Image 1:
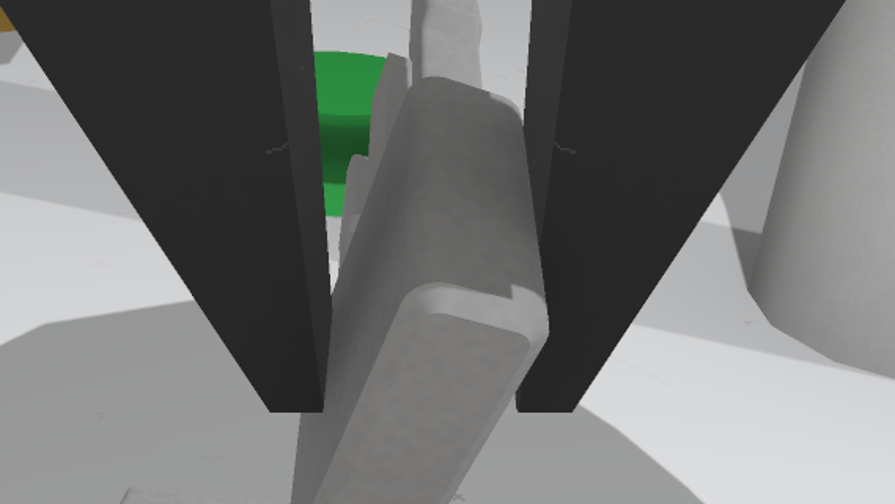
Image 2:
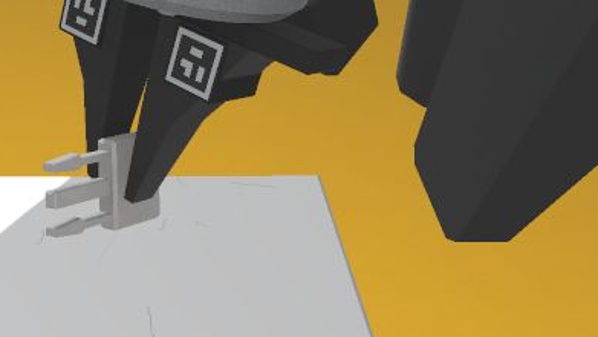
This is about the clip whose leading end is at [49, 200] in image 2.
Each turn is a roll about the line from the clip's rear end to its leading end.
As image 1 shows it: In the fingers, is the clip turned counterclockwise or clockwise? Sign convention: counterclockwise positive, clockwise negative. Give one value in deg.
-19
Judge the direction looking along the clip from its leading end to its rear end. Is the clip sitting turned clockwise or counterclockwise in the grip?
Counterclockwise
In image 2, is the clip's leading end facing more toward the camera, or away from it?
Toward
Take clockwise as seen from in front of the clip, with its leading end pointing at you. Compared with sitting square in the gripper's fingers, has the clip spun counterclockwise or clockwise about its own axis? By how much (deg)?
Counterclockwise, 19°
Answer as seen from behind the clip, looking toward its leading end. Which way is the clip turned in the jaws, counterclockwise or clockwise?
Clockwise
